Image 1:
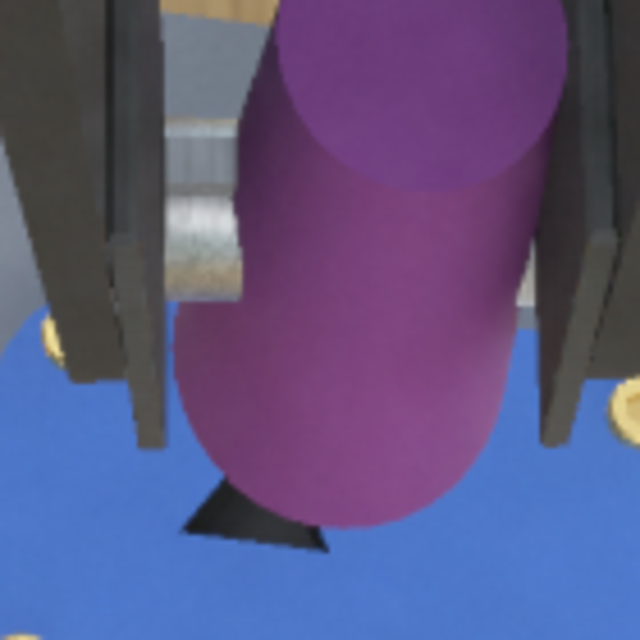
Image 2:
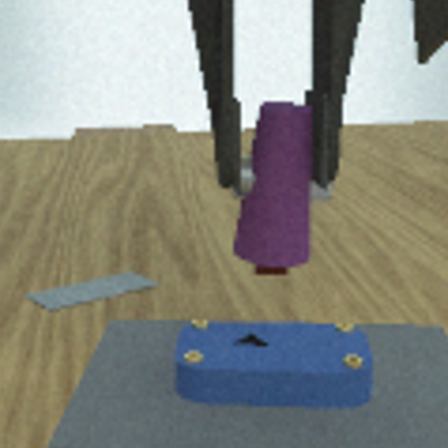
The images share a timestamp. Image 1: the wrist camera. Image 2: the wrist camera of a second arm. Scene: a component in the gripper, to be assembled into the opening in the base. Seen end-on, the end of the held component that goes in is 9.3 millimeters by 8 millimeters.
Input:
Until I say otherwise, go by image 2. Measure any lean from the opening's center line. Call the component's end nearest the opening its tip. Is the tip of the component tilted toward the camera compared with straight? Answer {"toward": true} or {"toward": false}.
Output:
{"toward": false}

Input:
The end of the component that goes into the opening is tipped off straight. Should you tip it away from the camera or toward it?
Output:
toward

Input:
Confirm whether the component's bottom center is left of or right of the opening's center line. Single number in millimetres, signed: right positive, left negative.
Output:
+4.9

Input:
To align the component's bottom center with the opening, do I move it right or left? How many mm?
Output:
Left, 4.9 mm

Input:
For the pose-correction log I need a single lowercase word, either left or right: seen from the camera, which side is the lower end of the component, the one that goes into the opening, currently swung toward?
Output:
left

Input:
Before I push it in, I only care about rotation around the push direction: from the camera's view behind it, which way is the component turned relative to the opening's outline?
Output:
Counterclockwise

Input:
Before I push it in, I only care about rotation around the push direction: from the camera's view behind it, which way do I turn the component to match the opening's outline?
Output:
Clockwise
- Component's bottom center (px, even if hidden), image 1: [332, 383]
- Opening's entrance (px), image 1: [260, 501]
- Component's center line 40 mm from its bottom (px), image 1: [410, 87]
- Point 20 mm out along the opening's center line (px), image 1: [255, 378]
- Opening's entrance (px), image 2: [250, 341]
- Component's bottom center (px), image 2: [268, 271]
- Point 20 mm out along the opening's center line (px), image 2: [250, 272]
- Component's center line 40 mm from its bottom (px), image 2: [284, 124]
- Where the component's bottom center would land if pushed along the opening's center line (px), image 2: [268, 341]
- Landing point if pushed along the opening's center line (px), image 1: [329, 506]

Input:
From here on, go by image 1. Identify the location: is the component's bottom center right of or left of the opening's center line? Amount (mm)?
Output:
Right, 4.8 mm

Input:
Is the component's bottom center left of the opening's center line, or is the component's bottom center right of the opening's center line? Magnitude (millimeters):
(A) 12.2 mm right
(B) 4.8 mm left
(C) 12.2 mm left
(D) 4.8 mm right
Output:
D
